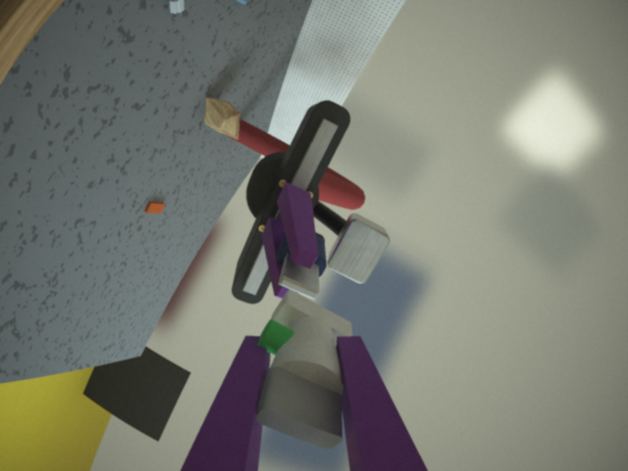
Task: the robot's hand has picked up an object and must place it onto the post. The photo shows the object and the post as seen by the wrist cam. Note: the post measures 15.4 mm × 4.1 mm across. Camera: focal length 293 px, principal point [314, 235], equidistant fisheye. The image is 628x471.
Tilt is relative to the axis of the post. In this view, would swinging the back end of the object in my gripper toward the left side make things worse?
Yes

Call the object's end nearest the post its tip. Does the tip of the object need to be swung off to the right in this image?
No.

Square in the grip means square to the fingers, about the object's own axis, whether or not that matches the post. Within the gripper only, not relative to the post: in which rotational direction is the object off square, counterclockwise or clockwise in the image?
Clockwise

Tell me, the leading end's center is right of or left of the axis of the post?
Right

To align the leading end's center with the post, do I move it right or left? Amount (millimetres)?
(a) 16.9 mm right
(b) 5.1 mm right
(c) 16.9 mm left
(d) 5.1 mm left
d

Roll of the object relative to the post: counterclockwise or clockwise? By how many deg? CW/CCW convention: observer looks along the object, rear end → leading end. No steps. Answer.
Clockwise, 5°

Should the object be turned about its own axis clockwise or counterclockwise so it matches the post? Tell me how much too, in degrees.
Counterclockwise, 5°

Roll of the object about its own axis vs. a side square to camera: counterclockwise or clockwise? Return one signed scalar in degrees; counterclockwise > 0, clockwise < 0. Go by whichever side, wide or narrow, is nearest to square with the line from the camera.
-26

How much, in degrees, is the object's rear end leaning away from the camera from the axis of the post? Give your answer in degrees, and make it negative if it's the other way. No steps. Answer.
-1
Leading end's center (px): [311, 318]
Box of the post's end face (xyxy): [280, 278, 317, 299]
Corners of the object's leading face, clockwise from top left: [289, 287], [352, 322], [332, 346], [271, 314]
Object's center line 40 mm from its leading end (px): [300, 421]
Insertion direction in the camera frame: [0.01, -0.30, 0.95]
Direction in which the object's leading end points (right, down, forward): [0.05, -0.28, 0.96]
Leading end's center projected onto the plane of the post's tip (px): [312, 289]
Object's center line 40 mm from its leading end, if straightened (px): [309, 424]
